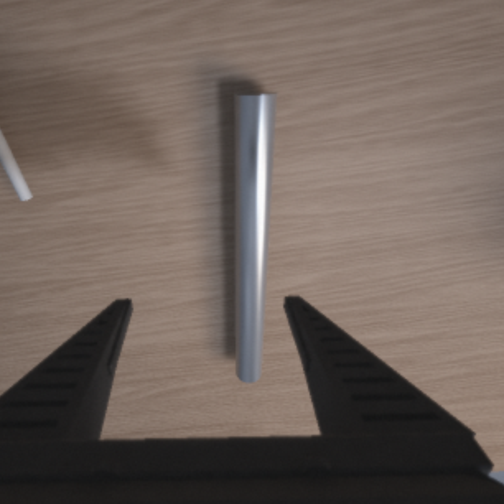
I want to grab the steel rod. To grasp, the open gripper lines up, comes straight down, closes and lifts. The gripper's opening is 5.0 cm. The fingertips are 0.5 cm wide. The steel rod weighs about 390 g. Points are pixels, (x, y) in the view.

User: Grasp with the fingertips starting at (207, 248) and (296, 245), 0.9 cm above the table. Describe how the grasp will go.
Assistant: It's held firmly, and lifts cleanly.
